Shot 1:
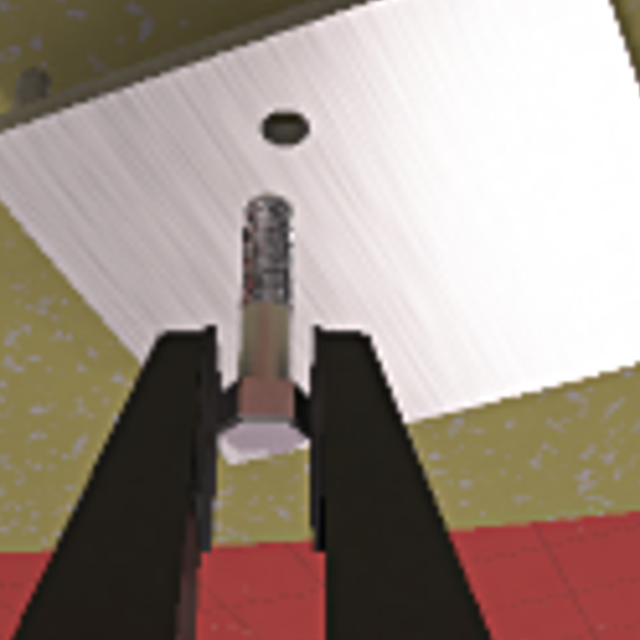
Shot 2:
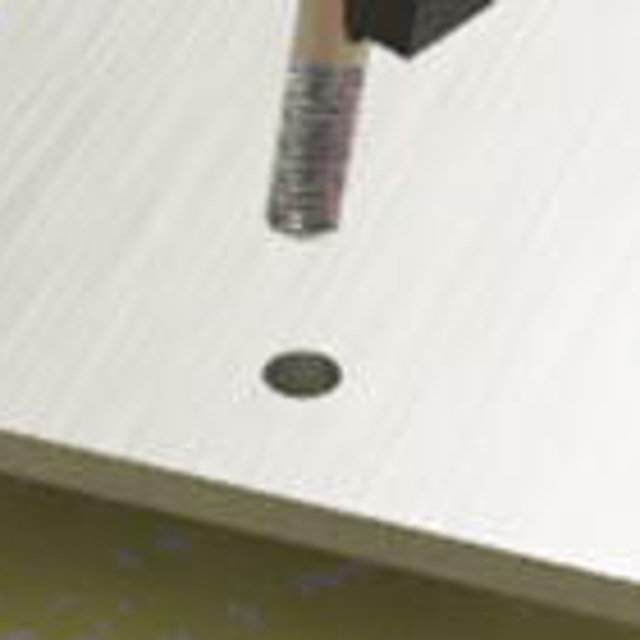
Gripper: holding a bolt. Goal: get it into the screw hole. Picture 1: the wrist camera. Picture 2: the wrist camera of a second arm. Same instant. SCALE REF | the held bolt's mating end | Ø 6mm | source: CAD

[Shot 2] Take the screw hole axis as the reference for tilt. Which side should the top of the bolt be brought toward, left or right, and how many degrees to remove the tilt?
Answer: Left, 8°

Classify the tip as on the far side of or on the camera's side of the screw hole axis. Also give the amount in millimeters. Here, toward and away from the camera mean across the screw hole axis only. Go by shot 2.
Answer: Camera's side, 2 mm

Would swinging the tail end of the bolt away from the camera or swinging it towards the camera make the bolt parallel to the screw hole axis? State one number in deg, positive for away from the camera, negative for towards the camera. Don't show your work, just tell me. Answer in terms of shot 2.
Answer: -8

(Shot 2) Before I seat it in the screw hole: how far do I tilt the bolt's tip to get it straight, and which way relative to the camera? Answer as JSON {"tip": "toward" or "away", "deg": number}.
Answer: {"tip": "away", "deg": 8}

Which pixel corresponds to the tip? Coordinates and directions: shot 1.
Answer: (269, 206)

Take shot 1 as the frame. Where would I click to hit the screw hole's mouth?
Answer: (285, 128)

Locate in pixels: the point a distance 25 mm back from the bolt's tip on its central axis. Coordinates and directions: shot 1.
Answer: (264, 404)

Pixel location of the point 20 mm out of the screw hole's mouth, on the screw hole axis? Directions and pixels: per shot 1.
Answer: (281, 246)

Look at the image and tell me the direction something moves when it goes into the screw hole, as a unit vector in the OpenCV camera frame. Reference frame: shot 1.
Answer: [0.00, -0.69, 0.73]

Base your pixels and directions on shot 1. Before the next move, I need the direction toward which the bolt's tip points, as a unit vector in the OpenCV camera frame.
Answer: [0.01, -0.81, 0.58]

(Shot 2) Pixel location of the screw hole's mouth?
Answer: (302, 374)

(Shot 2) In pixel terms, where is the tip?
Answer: (301, 224)

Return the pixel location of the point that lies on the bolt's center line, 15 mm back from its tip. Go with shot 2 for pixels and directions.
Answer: (332, 37)

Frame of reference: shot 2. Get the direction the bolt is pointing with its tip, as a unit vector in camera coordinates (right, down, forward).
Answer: [-0.13, 0.84, 0.52]

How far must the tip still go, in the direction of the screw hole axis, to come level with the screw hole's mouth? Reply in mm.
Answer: 16 mm

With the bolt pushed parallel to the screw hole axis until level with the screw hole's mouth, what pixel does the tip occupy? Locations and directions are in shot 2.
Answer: (298, 393)

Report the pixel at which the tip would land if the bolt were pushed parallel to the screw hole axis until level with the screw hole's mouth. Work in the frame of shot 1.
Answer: (273, 117)
